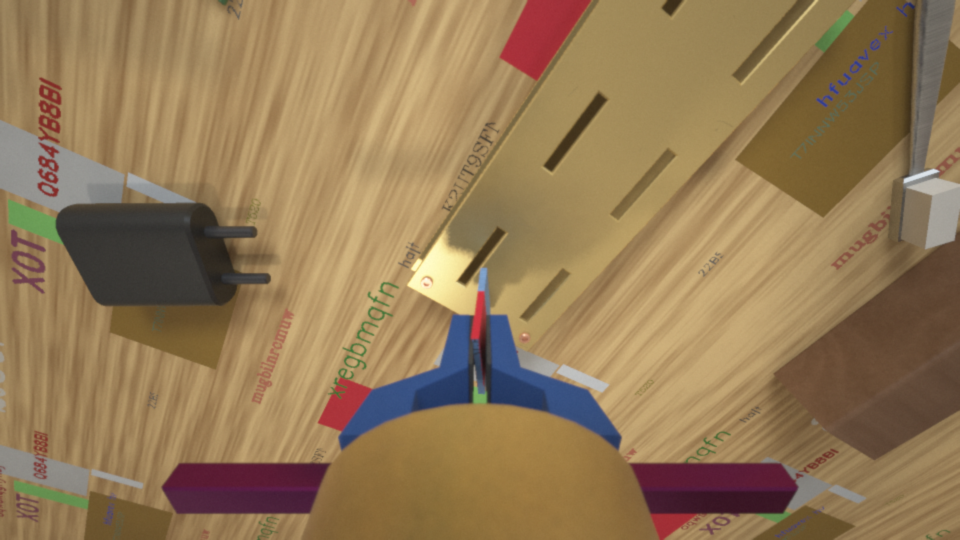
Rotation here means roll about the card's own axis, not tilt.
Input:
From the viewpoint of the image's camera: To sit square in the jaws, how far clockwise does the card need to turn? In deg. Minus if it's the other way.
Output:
4
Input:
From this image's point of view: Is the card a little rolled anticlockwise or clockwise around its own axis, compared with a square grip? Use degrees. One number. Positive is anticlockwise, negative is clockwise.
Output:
4
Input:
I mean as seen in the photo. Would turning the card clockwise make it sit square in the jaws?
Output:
yes
